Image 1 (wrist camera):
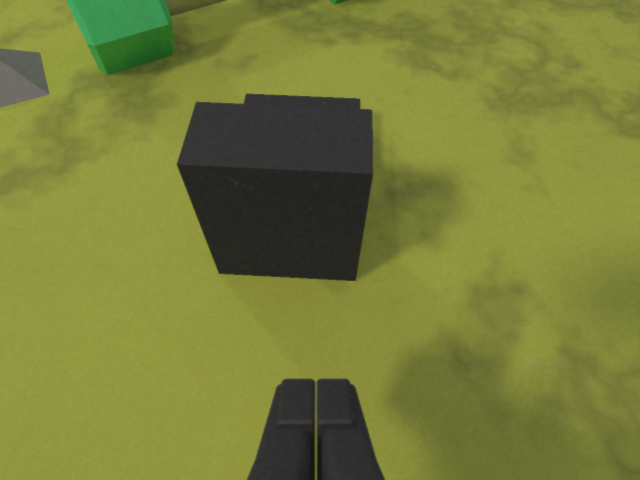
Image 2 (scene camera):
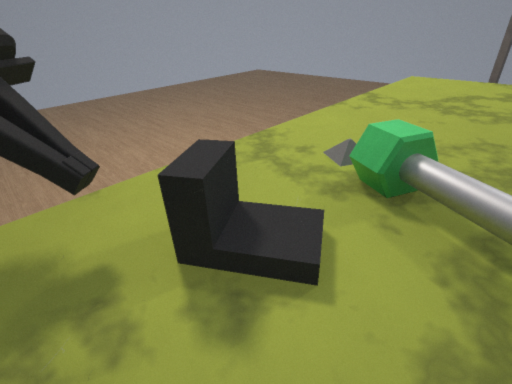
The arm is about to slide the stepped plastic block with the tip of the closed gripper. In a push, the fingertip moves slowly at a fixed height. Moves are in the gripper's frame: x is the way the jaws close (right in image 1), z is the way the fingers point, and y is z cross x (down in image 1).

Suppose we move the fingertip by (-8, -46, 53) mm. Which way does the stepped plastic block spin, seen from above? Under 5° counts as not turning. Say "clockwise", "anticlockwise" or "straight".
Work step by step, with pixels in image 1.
The push goes from (315, 416) to (291, 178).
In image 1, it goes mostly up.
The center of mass is at (291, 182). Projected to the push's height, it's at (287, 133).
The push's line passes through the center of mass.
Pushing up, through the center of mass, slides it with almost no turn.
Answer: straight

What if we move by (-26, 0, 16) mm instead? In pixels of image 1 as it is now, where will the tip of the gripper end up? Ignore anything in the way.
(217, 375)

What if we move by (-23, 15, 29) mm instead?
(240, 393)

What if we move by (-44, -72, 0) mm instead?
(69, 78)
